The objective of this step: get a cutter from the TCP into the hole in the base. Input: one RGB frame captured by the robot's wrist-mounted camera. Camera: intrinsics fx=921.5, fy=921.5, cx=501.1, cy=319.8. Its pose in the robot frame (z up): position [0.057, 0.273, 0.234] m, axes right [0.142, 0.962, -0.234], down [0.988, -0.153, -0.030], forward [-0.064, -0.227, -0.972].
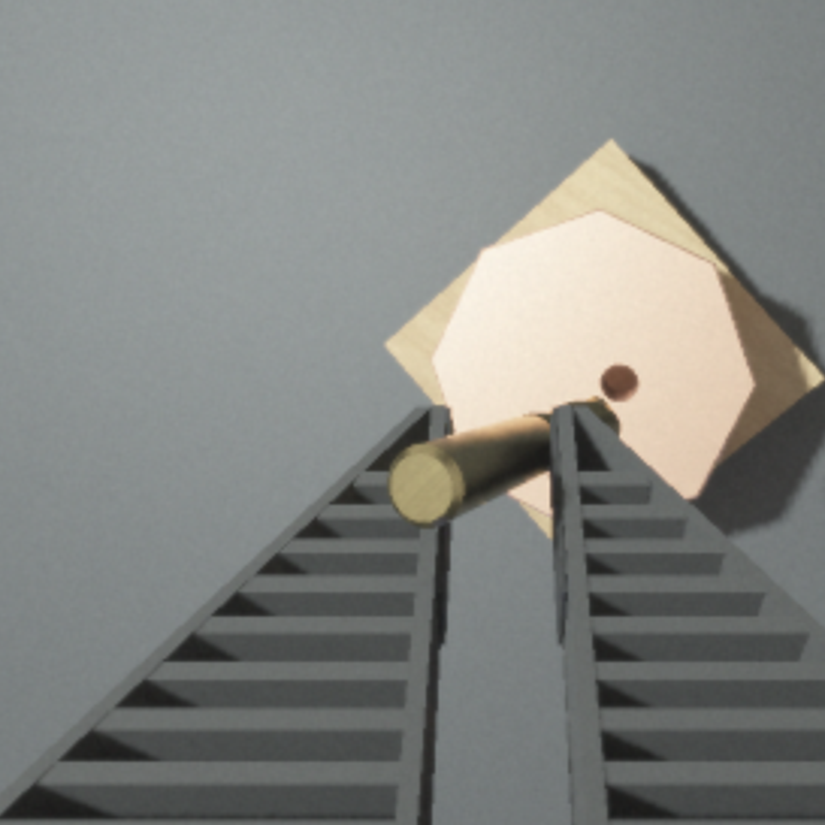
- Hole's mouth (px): (619, 383)
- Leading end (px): (604, 416)
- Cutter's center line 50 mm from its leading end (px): (497, 458)
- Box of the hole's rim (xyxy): [599, 364, 638, 402]
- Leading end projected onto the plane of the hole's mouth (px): (616, 383)
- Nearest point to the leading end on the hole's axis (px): (608, 416)

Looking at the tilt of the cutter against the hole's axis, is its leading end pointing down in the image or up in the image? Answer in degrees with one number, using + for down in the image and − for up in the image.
+3

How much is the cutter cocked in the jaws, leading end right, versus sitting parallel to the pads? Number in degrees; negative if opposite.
+20

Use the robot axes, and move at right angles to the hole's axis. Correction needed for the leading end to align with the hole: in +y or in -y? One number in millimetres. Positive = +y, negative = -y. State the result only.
+0.6

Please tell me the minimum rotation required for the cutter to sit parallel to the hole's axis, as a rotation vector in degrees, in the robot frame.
[-10, 5, 1]

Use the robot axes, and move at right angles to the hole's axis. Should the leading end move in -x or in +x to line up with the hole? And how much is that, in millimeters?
+x, 0.1 mm

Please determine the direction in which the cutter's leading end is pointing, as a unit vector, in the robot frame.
[-0.01, 0.12, -0.99]

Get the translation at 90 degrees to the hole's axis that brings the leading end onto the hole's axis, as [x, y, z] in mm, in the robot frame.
[0.1, 0.6, 0.0]

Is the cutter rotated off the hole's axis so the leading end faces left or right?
Right
